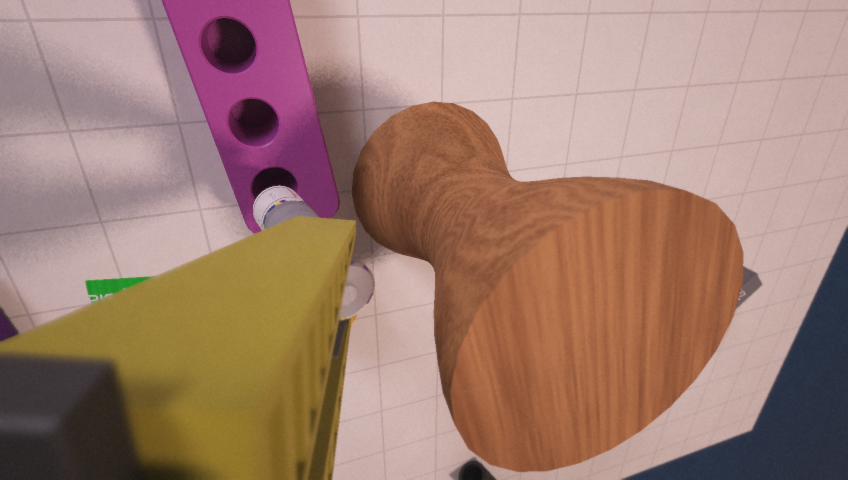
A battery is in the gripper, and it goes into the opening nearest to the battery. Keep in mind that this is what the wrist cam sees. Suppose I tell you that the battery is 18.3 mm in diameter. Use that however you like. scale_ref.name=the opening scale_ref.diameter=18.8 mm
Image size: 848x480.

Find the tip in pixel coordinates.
(277, 208)
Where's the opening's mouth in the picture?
(275, 189)
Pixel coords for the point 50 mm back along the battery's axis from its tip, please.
(325, 267)
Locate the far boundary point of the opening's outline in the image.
(279, 209)
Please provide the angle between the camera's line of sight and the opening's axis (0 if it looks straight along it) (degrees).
19.8°
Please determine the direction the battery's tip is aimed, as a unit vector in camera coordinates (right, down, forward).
[-0.52, -0.40, 0.75]
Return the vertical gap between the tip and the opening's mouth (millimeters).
24 mm
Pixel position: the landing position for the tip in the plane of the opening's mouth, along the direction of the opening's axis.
(273, 187)
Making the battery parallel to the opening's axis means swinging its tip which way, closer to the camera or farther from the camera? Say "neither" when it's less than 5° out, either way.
neither
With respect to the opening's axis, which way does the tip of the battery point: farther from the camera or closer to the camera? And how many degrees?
Closer, 1.3°
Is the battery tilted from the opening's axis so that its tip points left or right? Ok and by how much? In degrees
Left, 12.3°
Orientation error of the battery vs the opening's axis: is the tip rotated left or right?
Left
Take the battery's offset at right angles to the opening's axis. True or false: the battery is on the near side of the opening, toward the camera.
True
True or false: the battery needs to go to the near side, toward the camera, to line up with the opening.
False
